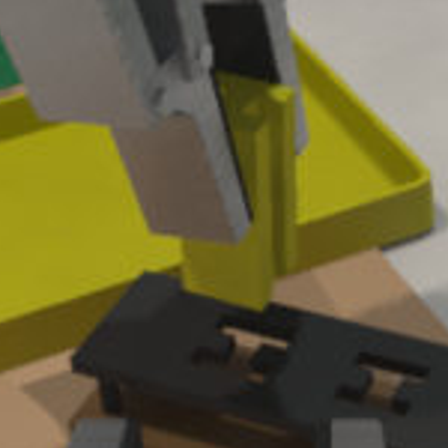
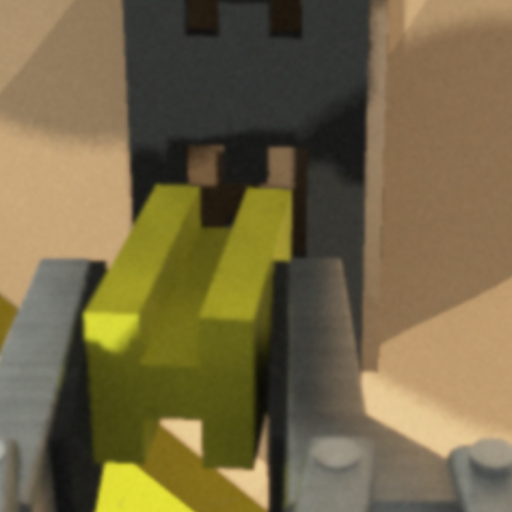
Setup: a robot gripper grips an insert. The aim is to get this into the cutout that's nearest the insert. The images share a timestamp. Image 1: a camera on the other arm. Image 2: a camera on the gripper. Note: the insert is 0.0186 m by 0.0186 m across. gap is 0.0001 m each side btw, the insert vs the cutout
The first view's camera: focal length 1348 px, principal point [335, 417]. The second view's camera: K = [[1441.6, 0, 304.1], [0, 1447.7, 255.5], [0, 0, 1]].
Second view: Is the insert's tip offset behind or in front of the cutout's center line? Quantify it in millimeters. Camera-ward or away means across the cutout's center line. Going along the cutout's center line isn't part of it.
1 mm in front
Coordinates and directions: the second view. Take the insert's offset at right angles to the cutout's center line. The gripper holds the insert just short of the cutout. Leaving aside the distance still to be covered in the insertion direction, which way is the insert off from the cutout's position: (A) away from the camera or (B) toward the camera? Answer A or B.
B
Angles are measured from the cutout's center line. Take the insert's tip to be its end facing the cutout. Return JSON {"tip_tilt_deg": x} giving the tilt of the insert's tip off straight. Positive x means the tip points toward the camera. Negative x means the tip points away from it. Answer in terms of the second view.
{"tip_tilt_deg": -1.7}
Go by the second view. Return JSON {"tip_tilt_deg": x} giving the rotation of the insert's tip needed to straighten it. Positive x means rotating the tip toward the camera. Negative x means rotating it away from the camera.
{"tip_tilt_deg": 1.7}
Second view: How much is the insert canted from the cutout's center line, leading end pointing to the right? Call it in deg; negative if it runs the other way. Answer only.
1.2
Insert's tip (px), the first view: [241, 276]
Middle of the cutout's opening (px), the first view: [242, 346]
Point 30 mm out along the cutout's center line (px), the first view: [232, 241]
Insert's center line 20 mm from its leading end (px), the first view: [238, 200]
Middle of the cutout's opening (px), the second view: [245, 205]
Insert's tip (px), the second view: [224, 250]
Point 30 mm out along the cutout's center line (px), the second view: [220, 287]
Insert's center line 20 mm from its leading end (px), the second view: [202, 307]
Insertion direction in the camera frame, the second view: [0.07, -0.40, 0.91]
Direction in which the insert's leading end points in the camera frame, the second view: [0.09, -0.36, 0.93]
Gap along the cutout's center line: 20 mm
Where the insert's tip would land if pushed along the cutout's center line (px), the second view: [241, 198]
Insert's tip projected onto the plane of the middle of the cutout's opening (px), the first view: [247, 346]
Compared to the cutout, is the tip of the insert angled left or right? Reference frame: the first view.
Left.
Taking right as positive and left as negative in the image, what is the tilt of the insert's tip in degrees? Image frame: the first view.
-2.0°
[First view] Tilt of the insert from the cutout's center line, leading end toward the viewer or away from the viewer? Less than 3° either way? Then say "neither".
neither
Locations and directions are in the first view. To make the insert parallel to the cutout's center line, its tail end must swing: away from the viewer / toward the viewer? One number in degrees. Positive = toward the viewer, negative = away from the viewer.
-0.4
